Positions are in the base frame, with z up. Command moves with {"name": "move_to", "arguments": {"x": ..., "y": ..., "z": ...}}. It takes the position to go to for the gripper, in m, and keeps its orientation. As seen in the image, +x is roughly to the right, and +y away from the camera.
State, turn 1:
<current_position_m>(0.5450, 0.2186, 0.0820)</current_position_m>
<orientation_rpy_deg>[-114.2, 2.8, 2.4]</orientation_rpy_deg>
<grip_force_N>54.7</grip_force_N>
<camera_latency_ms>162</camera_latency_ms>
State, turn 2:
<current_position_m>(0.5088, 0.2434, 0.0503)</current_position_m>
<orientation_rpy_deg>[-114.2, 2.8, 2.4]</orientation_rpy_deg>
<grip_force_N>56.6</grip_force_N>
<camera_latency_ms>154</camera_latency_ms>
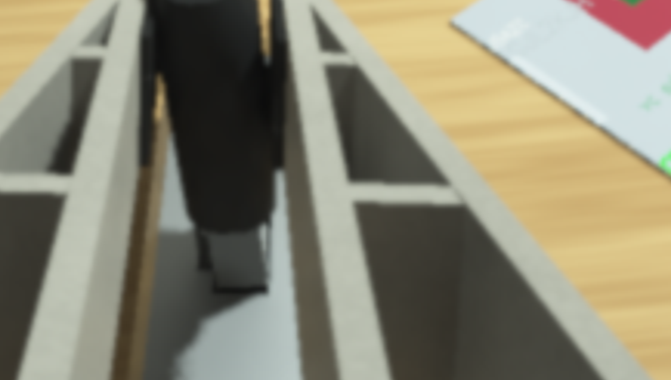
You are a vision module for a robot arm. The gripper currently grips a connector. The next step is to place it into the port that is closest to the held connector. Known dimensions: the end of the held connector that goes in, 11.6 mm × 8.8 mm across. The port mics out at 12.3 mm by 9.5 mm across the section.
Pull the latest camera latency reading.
154 ms
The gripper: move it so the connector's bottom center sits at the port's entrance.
{"name": "move_to", "arguments": {"x": 0.5088, "y": 0.2433, "z": 0.0497}}
